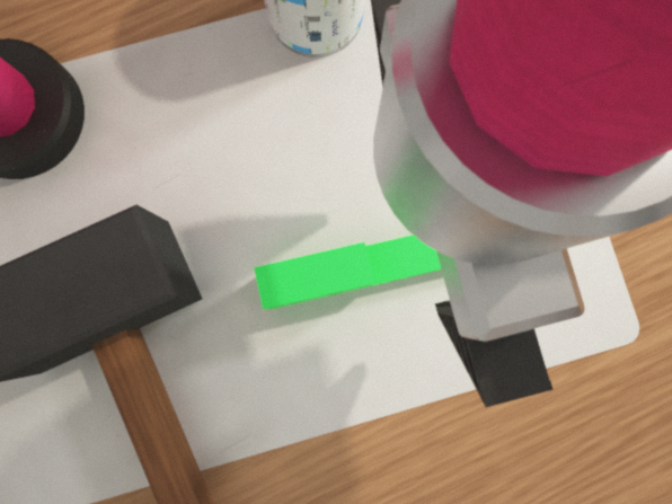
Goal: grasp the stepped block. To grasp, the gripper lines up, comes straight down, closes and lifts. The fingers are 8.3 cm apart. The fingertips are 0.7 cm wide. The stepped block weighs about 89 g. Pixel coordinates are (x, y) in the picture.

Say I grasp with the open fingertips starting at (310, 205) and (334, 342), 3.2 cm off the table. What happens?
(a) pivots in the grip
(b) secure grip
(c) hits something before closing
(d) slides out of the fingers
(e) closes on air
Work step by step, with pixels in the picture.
Way in: clear.
The fingers overlap it by 0.3 cm from their tips.
Width at the pads: 2.5 cm
Once gripped, the pads press on it head-on.
Weight: about 89 g
Center of mass: (366, 266), 2.8 cm horizontally from the middle of where it's gripped
The pads can hold that.
Answer: b
